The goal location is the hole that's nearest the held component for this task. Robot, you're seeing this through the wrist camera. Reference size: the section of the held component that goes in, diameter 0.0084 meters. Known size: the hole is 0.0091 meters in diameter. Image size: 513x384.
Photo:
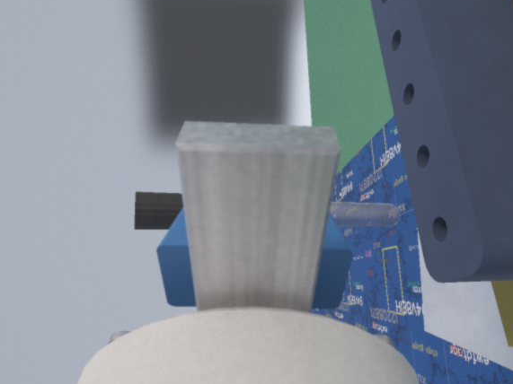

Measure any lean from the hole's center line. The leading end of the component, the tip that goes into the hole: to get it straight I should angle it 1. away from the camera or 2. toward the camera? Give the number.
2
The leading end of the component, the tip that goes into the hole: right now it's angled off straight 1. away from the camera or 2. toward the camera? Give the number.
1
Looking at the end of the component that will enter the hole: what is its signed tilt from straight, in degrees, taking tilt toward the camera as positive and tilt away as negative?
-14°
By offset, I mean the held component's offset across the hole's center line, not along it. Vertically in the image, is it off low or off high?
High
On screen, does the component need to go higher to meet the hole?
No
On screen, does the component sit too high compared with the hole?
Yes
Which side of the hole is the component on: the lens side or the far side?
the far side
